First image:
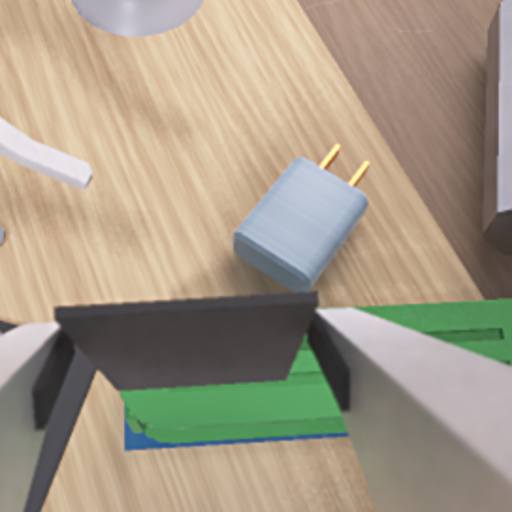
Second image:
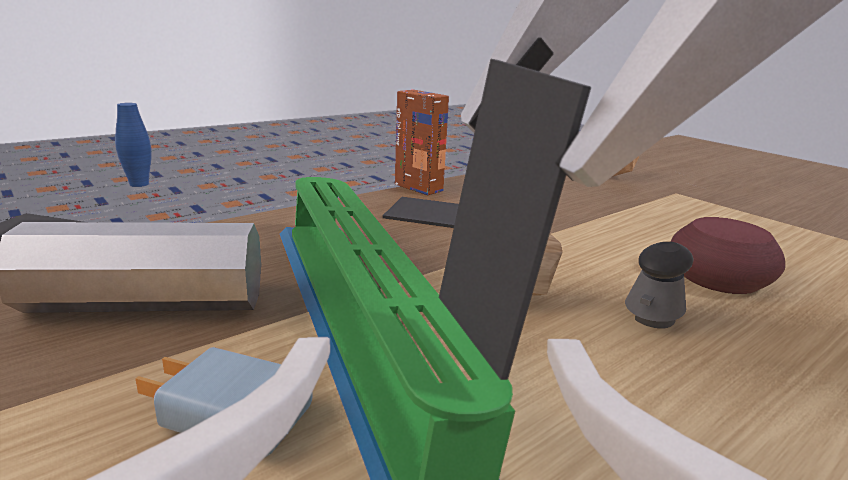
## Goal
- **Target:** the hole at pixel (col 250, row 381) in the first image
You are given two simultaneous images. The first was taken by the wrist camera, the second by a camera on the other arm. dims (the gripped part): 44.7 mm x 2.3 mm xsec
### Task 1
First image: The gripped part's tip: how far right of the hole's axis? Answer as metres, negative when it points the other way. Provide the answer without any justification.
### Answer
-0.0136
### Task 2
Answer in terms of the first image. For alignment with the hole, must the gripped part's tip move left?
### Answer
No
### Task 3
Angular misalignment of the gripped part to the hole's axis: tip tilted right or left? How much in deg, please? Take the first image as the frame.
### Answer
Right, 2°
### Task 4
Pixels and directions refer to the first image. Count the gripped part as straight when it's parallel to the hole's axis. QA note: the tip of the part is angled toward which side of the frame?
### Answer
Right
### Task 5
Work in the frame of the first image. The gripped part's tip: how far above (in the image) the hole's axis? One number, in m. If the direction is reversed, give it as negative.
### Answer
-0.0021
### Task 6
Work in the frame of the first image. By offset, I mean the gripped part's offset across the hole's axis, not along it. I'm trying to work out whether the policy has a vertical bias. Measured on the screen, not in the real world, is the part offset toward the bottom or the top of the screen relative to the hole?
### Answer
Bottom
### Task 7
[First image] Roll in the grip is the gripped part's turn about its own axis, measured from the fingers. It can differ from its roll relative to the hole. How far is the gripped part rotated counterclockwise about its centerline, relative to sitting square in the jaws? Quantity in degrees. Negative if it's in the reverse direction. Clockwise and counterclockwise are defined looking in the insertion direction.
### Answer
0
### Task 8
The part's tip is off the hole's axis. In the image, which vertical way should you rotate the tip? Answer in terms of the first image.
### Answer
Down
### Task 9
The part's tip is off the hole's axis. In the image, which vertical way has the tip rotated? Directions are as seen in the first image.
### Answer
Up
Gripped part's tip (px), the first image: (201, 381)
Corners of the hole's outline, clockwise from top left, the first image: (167, 379), (331, 370), (332, 383), (168, 392)
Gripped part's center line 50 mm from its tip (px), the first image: (194, 340)
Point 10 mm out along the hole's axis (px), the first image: (252, 374)
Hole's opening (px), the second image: (443, 338)
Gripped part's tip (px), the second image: (469, 334)
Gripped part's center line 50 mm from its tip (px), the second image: (508, 175)
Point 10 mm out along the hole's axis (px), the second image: (448, 311)
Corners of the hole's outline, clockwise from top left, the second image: (414, 305), (423, 305), (479, 379), (468, 380)
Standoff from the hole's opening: 0.0095 m
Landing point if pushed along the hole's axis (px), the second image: (464, 361)
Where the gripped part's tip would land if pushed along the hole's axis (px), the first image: (201, 388)
